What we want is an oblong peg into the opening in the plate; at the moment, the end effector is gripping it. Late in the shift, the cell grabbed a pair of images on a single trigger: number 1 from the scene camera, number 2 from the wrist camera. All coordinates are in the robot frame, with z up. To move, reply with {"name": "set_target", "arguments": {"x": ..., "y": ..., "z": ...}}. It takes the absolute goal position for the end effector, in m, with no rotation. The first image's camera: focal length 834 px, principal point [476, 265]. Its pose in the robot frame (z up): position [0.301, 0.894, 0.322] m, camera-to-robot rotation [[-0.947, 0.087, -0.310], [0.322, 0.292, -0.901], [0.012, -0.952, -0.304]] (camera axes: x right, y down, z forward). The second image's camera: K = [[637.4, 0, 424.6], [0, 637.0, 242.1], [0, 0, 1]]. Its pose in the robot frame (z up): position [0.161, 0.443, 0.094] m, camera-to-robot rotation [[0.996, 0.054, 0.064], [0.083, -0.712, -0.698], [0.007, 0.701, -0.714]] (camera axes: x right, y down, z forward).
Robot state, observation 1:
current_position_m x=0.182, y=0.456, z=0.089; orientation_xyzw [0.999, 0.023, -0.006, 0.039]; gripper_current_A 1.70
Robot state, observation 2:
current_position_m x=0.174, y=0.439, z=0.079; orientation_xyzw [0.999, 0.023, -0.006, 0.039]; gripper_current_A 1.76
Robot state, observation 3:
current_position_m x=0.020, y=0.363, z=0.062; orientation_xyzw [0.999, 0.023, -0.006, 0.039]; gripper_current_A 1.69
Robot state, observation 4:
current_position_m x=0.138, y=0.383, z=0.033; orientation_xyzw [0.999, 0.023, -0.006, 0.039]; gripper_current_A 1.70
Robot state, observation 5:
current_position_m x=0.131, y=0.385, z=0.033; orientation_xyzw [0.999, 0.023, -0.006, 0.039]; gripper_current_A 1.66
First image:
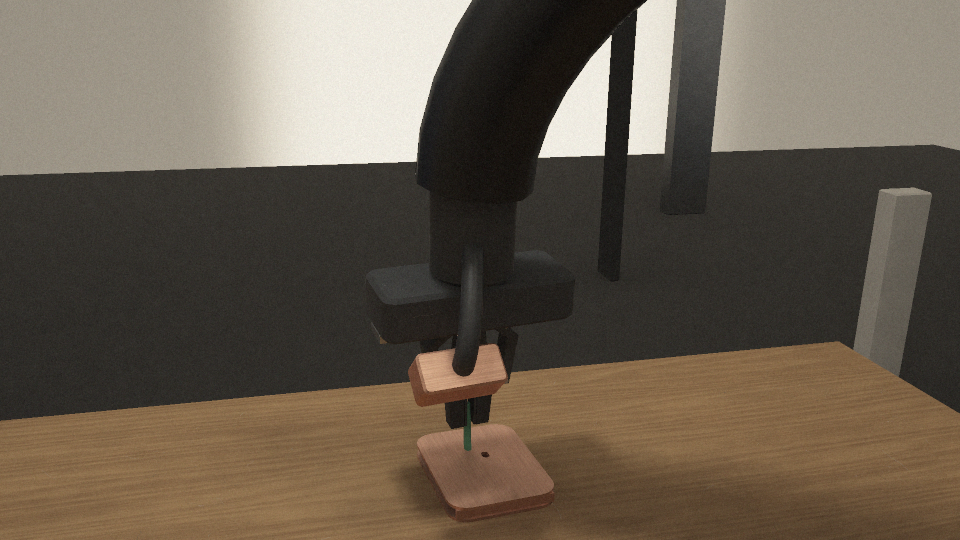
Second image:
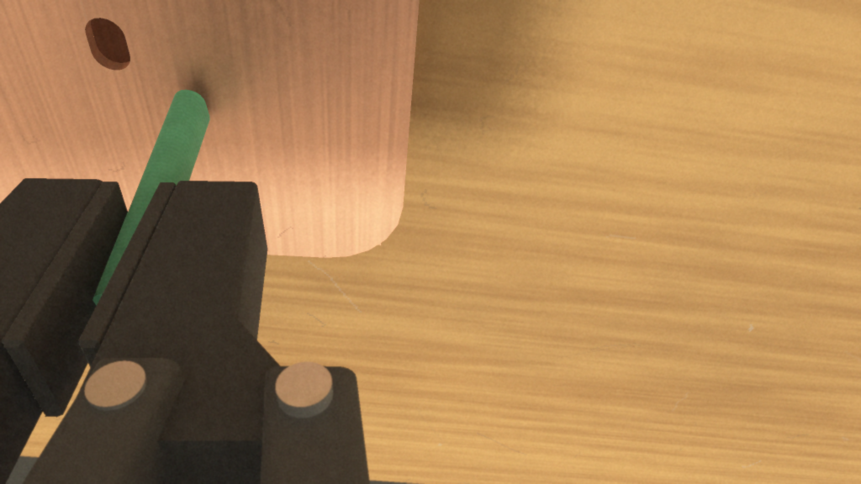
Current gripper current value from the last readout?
1.66 A
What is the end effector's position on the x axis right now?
0.131
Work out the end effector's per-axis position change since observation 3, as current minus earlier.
x=0.111, y=0.022, z=-0.029
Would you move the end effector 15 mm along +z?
{"name": "set_target", "arguments": {"x": 0.131, "y": 0.385, "z": 0.048}}
